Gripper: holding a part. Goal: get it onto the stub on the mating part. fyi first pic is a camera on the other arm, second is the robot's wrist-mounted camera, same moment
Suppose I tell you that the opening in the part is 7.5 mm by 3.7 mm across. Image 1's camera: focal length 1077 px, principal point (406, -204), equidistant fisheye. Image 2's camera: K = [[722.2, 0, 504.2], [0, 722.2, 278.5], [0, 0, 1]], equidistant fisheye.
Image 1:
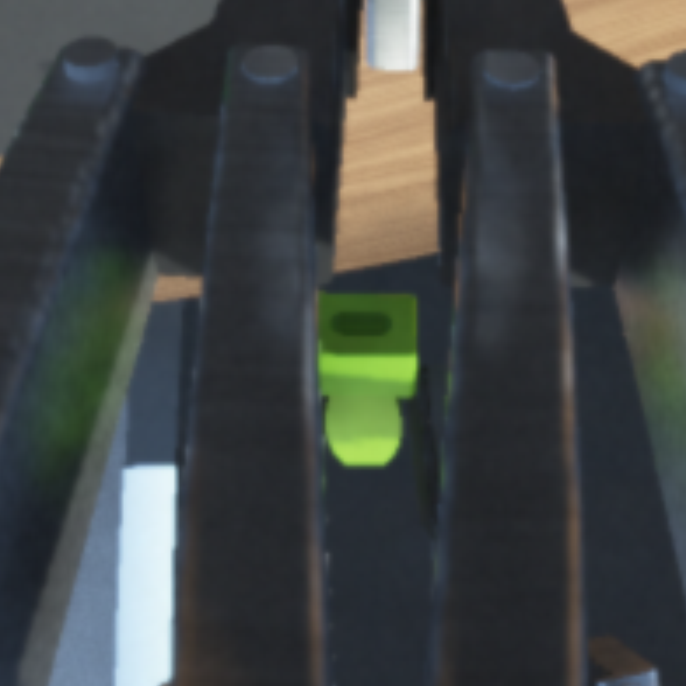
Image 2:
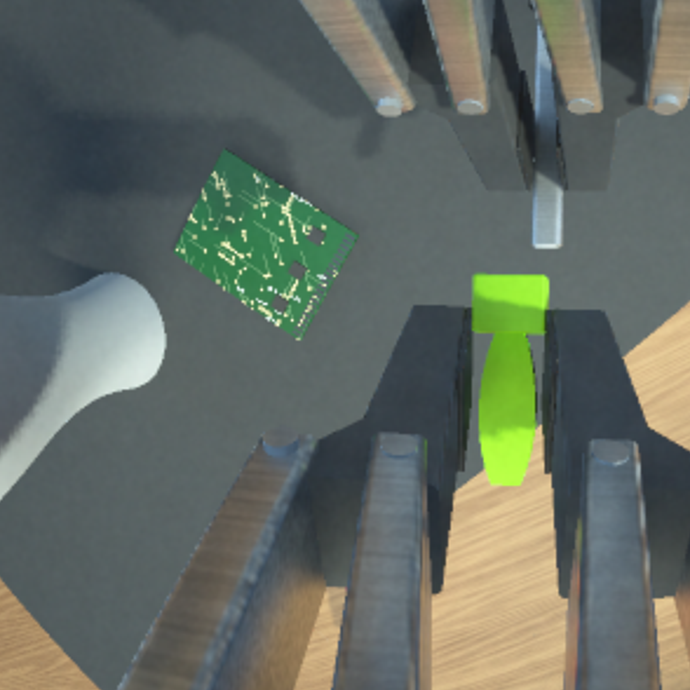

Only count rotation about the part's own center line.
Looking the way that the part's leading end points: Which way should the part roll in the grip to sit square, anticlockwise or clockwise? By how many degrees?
7.5° clockwise
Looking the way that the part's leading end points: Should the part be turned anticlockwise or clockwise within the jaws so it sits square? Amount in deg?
7.5° clockwise
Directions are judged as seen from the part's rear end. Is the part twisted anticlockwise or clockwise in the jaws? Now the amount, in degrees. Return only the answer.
7.5° anticlockwise
